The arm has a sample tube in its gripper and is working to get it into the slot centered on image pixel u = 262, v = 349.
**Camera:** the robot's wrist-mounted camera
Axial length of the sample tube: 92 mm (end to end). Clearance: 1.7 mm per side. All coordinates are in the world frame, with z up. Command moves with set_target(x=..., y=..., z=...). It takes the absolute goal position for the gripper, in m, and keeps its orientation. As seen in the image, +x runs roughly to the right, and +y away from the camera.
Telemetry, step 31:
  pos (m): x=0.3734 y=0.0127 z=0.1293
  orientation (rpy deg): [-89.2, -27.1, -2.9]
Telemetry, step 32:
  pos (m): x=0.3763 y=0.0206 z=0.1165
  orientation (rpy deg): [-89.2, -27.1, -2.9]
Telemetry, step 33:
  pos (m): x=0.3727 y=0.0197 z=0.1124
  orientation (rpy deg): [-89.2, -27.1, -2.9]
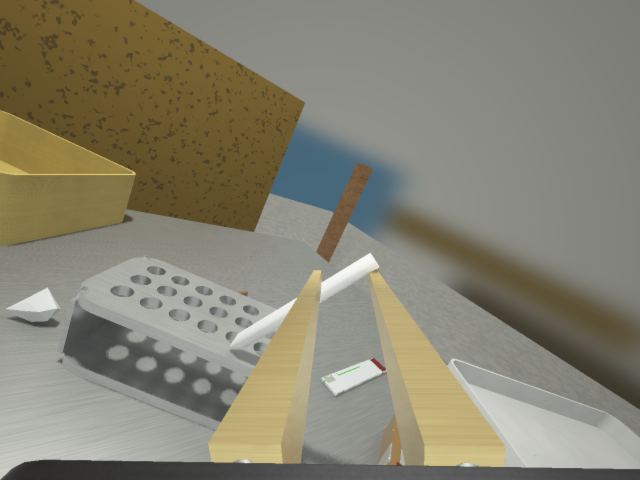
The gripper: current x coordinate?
0.3727 m
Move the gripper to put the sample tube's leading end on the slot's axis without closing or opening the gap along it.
set_target(x=0.3899, y=0.0310, z=0.1124)
